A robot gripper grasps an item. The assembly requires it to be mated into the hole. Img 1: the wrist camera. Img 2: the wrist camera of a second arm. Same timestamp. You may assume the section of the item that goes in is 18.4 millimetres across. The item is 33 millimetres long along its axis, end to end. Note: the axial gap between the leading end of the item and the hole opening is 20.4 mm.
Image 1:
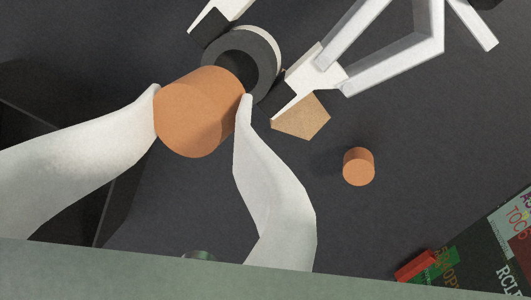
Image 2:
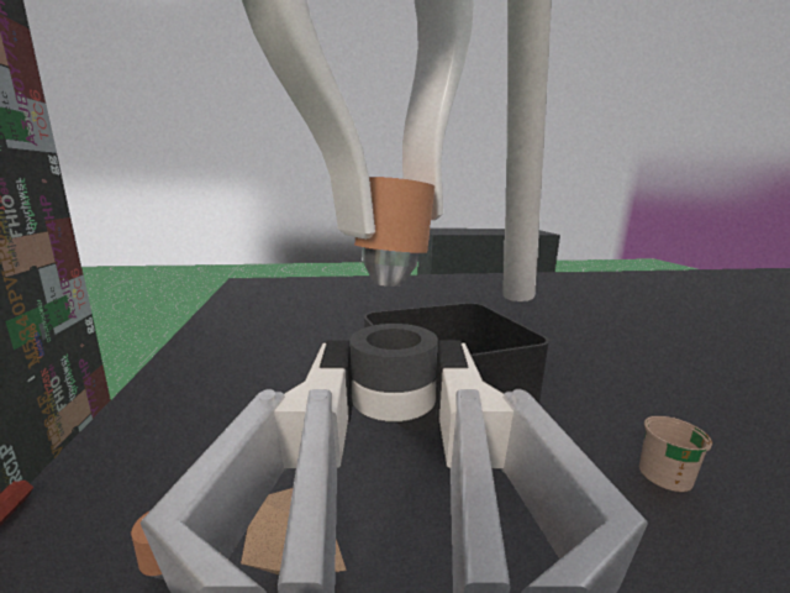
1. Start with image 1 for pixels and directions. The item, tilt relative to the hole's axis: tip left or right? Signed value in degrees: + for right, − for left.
8

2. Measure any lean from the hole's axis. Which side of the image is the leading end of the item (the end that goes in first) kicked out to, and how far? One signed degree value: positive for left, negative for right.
-8°
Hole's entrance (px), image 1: (235, 73)
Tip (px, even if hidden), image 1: (229, 89)
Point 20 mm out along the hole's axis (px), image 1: (222, 88)
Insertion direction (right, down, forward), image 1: [0.19, -0.45, 0.87]
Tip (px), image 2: (387, 283)
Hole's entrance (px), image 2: (393, 338)
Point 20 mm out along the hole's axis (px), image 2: (393, 283)
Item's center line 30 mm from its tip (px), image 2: (396, 191)
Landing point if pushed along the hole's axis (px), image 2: (387, 340)
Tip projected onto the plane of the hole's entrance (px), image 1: (242, 73)
